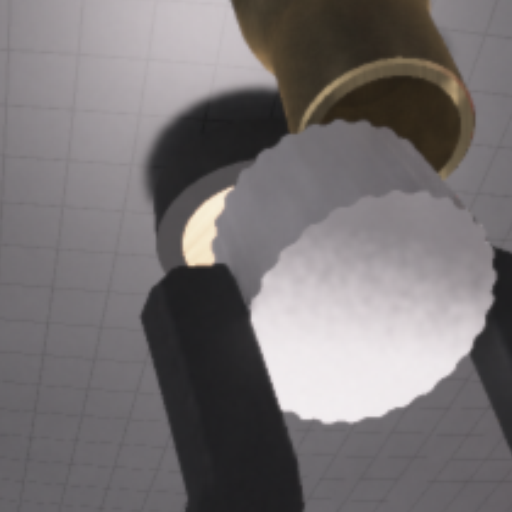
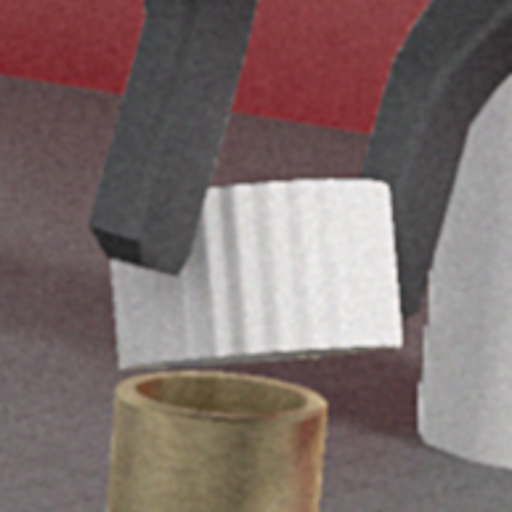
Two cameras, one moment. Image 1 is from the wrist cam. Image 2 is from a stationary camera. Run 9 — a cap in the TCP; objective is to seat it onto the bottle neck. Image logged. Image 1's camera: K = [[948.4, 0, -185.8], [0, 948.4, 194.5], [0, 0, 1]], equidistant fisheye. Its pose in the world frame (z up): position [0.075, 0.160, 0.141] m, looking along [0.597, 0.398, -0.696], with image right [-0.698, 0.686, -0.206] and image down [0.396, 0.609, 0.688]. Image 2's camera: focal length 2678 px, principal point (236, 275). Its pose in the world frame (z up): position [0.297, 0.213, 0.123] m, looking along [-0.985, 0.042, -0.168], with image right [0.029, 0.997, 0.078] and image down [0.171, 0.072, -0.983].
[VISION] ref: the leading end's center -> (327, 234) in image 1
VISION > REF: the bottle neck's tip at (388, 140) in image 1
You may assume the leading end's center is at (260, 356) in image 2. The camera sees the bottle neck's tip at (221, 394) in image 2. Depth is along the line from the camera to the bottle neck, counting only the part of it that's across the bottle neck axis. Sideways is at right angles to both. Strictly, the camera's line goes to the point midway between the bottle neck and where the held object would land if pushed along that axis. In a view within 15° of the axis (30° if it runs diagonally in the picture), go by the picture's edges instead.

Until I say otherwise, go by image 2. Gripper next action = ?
Tilt the cap's tail end 9.3° to the right and 13.4° toward the viewer, pivoting on its leading end. Shift the cap 3 mm to the left and 8 mm away from the viewer. Then guide it straight on.
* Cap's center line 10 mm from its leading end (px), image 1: (364, 297)
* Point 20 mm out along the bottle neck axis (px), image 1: (442, 315)
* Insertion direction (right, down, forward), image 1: [0.21, -0.69, 0.70]
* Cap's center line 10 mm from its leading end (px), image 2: (249, 231)
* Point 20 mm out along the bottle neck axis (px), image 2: (240, 153)
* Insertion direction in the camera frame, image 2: [-0.08, 0.98, 0.17]
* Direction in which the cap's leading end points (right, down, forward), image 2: [0.08, 0.99, -0.07]
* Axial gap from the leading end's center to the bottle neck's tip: 5 mm
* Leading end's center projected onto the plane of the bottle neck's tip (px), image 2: (255, 419)
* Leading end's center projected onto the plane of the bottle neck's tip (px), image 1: (318, 195)
